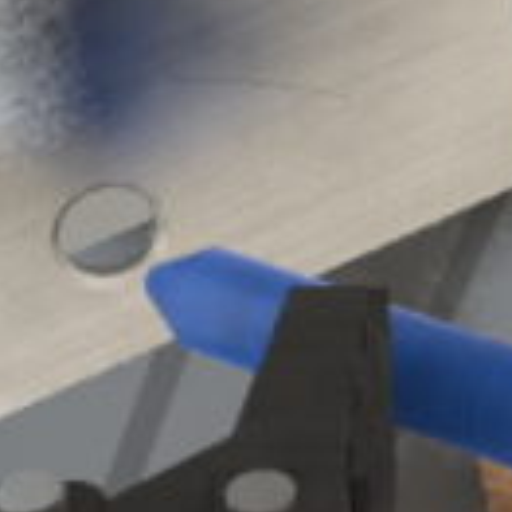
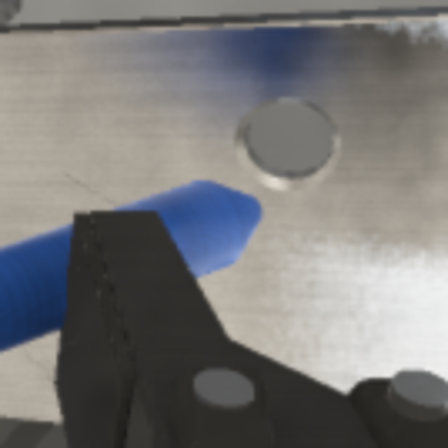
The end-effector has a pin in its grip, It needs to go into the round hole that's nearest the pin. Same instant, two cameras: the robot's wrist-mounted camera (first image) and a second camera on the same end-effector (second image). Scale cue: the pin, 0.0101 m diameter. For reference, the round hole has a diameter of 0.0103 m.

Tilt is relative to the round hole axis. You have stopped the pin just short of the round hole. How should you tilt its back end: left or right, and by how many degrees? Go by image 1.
Left, 32°
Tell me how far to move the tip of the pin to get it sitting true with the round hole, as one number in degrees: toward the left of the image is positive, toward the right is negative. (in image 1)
-32°
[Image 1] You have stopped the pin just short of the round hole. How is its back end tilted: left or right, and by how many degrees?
Right, 32°
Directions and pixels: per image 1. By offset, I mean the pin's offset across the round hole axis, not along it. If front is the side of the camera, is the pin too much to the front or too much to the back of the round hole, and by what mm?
Too much to the front, 1.4 mm.
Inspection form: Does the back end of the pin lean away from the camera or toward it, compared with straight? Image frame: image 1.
The back end leans 12° away from the camera.
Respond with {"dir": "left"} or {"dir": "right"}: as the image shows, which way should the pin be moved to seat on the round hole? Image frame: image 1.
{"dir": "left"}
